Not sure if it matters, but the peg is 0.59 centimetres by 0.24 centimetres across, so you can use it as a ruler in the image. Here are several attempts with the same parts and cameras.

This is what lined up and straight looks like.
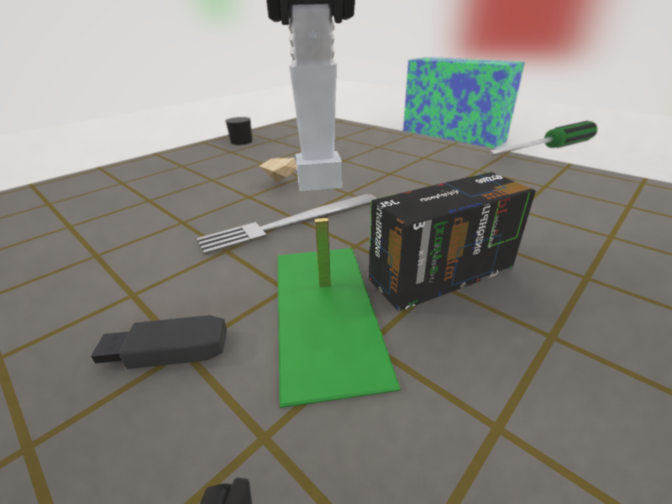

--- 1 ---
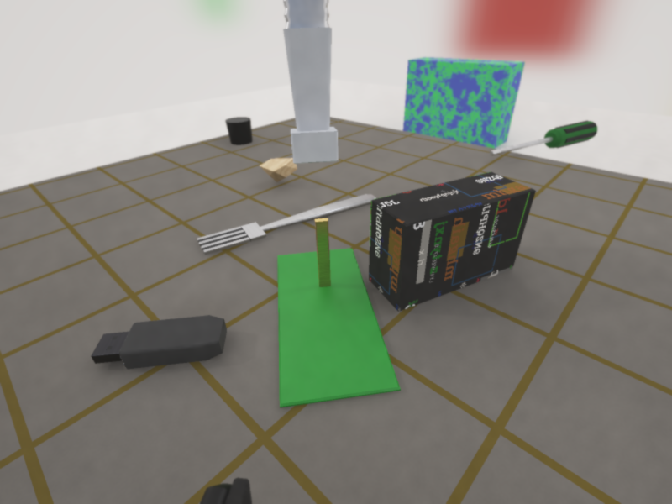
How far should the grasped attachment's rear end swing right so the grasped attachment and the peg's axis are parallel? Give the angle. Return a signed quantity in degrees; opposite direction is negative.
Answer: 0
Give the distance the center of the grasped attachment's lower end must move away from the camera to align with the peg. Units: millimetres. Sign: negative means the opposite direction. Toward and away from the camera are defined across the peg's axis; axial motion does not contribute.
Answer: 1.1
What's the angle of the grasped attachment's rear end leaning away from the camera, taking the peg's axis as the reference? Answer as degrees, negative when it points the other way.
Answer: 7
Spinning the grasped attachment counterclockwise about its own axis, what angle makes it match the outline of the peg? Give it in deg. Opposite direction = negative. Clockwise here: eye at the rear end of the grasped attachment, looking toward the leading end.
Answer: 1
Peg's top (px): (321, 219)

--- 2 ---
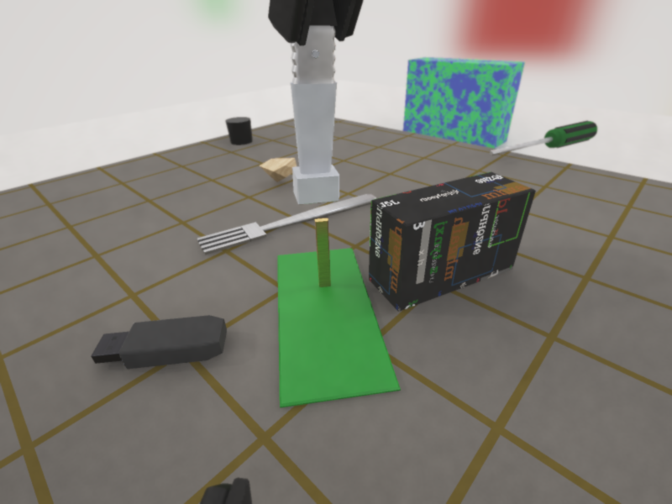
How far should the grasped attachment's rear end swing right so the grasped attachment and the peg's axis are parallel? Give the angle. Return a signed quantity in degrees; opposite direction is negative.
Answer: -2
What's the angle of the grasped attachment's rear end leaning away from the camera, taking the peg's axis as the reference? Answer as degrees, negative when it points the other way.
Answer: 0
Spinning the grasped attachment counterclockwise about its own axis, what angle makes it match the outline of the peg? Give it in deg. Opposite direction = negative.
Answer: -6
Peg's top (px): (321, 219)

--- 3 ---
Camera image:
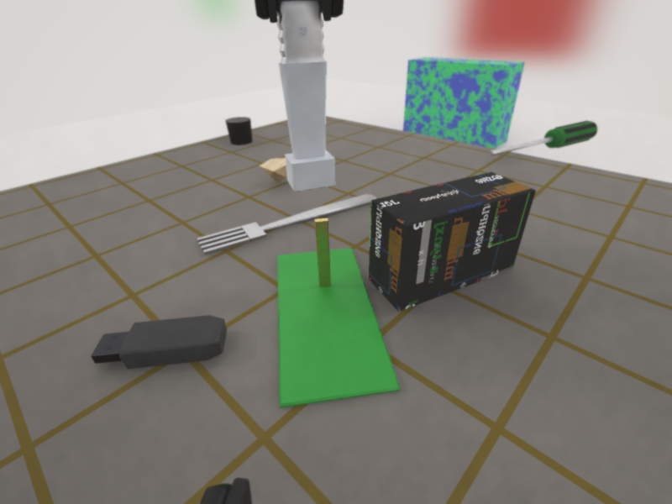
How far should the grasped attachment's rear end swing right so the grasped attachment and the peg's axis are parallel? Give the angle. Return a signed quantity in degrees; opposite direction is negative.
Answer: 0
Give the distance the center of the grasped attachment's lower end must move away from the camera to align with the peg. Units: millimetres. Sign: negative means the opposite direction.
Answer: 1.2
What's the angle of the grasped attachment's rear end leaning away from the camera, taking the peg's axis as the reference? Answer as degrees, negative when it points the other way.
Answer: 2
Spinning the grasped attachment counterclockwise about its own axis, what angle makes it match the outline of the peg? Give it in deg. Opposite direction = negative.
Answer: -10
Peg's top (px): (321, 219)
